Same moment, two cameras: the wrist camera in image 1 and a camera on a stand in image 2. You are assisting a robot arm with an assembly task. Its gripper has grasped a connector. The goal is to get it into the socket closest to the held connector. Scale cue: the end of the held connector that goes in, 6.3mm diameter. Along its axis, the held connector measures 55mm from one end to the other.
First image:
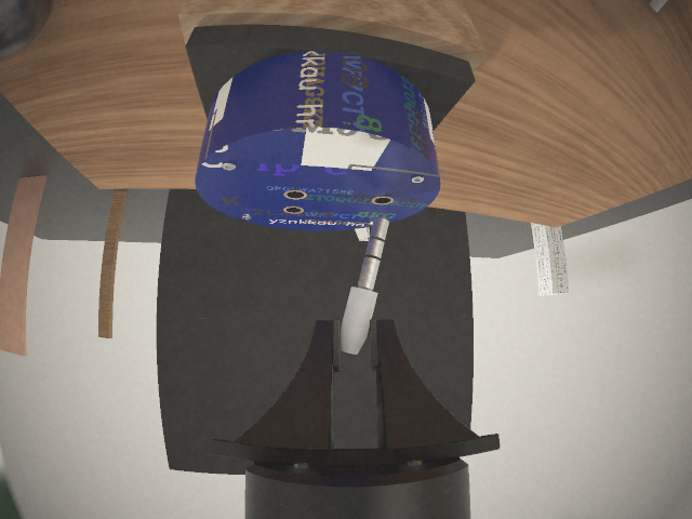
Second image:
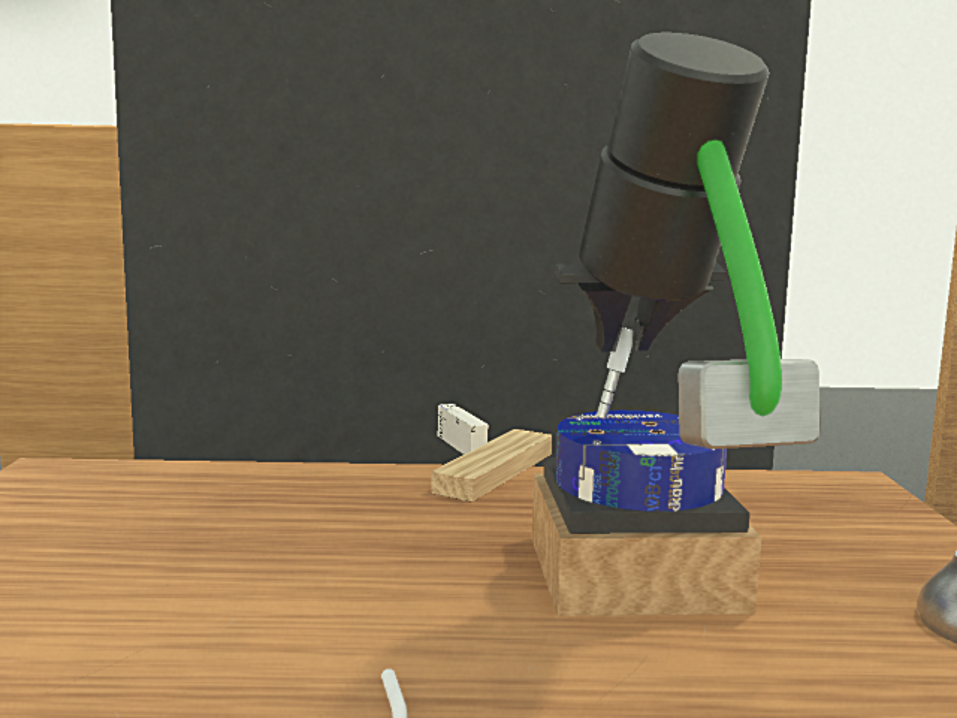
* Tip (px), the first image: (382, 218)
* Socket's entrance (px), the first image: (382, 200)
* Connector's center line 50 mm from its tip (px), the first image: (351, 340)
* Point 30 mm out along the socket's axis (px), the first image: (385, 270)
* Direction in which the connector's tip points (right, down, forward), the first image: [0.25, -0.95, 0.16]
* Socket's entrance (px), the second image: (596, 431)
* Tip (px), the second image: (601, 418)
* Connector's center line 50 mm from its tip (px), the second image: (625, 336)
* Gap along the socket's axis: 9.2 mm
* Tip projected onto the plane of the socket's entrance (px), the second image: (600, 433)
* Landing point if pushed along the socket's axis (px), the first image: (381, 197)
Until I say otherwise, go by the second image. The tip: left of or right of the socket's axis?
Right
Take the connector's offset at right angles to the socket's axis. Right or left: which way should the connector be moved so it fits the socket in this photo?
left
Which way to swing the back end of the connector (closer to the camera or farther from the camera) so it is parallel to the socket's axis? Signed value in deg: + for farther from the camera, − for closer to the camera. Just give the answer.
-7
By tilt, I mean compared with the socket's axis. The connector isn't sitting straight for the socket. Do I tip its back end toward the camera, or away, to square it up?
Toward
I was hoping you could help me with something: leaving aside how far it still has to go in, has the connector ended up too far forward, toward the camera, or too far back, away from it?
forward
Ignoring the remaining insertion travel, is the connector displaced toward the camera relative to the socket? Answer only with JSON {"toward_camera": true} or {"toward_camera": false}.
{"toward_camera": true}
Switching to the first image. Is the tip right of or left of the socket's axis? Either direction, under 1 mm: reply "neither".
neither
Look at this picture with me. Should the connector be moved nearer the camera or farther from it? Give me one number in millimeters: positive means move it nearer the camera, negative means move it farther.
-3.8 mm
